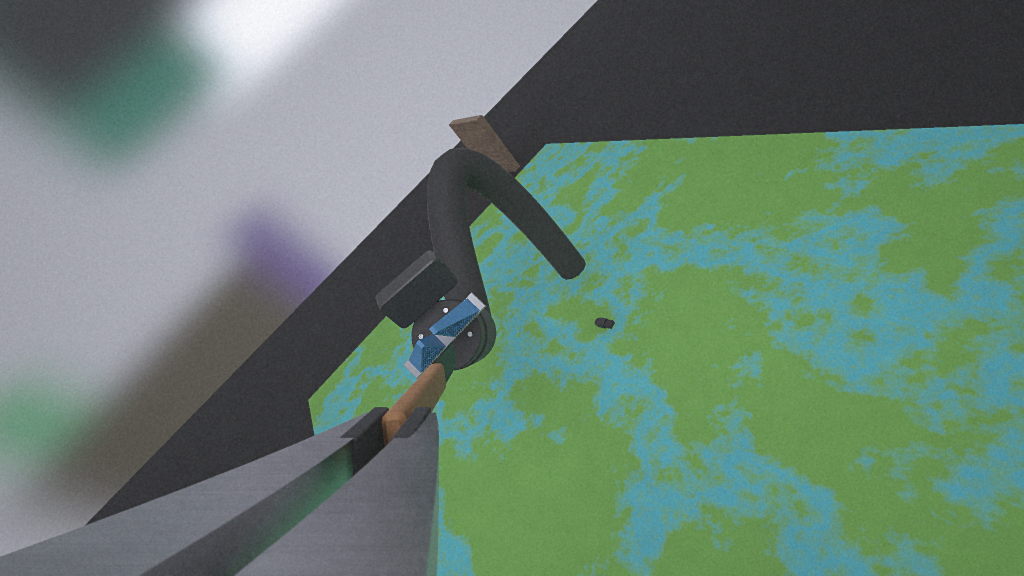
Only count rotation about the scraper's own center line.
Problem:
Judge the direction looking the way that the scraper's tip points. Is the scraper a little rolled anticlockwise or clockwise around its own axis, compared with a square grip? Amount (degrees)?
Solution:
anticlockwise, 7°
